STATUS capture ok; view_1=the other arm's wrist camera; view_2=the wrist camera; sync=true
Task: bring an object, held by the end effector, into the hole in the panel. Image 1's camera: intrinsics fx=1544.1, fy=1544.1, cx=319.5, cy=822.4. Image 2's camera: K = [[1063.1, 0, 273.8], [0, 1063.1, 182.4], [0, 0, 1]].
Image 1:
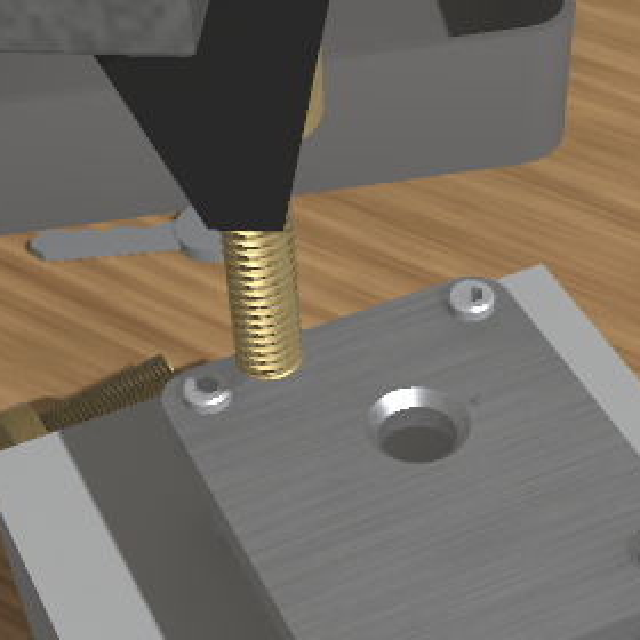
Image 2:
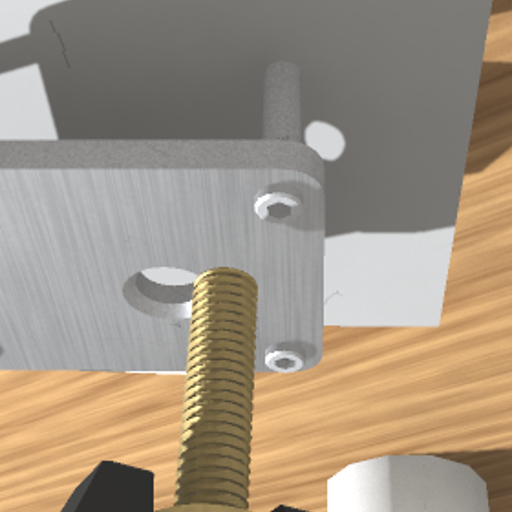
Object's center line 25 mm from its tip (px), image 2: (212, 478)
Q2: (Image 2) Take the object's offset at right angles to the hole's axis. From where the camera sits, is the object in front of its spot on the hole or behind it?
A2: in front
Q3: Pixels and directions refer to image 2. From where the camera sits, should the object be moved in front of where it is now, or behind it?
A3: behind
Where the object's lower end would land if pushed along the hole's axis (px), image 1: (274, 414)
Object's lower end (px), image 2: (225, 284)
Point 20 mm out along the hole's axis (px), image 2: (154, 427)
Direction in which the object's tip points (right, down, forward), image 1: [0.05, 0.53, 0.85]
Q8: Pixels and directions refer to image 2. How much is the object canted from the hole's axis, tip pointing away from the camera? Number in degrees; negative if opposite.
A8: 0
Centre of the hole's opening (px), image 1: (417, 424)
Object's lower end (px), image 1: (269, 359)
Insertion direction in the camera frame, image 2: [0.03, -0.76, 0.65]
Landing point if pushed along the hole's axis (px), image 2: (229, 229)
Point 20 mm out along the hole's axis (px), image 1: (419, 285)
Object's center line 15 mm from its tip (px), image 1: (259, 248)
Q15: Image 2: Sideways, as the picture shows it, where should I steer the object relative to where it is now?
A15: Further left
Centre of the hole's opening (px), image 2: (168, 294)
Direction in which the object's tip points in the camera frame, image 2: [0.03, -0.76, 0.65]
